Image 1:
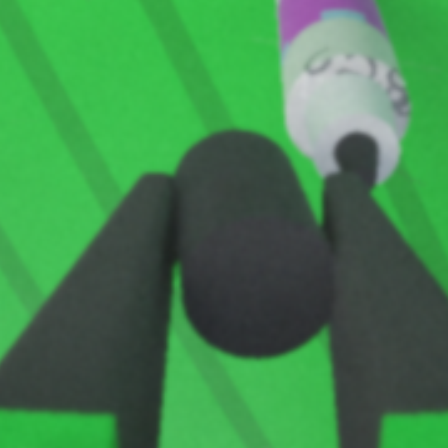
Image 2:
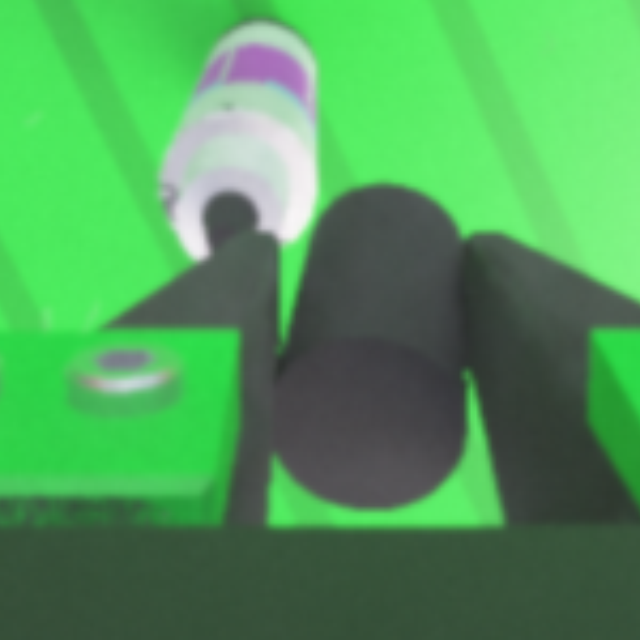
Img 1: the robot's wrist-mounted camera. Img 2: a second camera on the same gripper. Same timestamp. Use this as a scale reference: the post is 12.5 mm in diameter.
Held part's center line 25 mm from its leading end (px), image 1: (255, 270)
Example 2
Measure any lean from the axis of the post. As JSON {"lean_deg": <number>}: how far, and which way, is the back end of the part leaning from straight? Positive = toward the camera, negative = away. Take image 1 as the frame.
{"lean_deg": 7}
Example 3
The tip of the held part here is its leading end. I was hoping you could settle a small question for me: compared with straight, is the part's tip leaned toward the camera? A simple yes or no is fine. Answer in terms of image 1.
No
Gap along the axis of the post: 2.5 mm
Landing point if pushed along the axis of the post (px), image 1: (234, 179)
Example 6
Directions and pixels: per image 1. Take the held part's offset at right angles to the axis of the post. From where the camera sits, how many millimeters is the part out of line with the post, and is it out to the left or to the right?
15.6 mm, to the left
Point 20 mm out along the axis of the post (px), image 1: (379, 264)
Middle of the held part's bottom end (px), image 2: (386, 254)
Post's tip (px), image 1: (362, 181)
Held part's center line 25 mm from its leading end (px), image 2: (370, 393)
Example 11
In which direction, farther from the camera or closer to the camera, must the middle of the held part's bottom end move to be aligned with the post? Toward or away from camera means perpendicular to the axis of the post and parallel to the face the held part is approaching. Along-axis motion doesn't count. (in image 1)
Farther
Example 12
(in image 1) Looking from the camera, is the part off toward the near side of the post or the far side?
Near side
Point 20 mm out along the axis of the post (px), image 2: (208, 315)
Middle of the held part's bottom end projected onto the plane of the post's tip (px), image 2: (385, 246)
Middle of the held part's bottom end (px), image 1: (234, 188)
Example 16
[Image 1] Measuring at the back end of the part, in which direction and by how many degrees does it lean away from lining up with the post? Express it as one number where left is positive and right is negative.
-6°
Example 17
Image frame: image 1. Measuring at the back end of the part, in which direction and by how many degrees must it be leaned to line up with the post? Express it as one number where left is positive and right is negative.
+6°
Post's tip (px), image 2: (224, 242)
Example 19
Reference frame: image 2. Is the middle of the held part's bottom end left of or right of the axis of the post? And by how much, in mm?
Right, 15.8 mm
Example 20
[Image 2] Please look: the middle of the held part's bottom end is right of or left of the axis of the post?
Right
